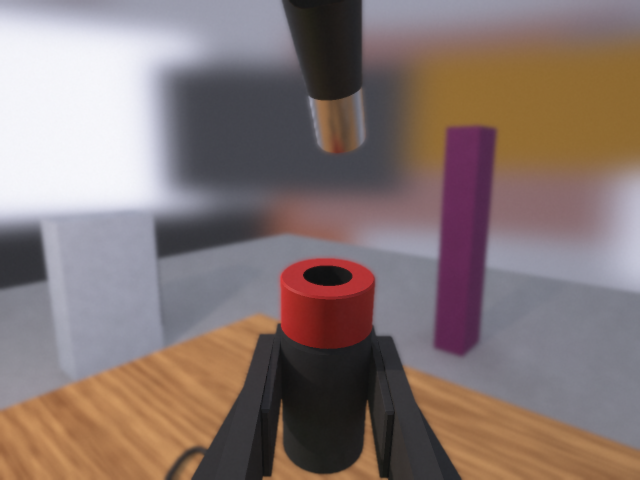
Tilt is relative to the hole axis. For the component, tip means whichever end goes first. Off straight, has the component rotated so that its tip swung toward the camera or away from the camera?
Away from the camera
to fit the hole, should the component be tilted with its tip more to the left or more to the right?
left
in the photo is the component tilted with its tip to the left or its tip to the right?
right
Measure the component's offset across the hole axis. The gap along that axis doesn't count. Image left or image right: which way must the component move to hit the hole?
Image left
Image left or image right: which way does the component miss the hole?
Image right
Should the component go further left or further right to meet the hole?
left
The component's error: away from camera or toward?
Toward the camera.
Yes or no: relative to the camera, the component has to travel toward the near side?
No
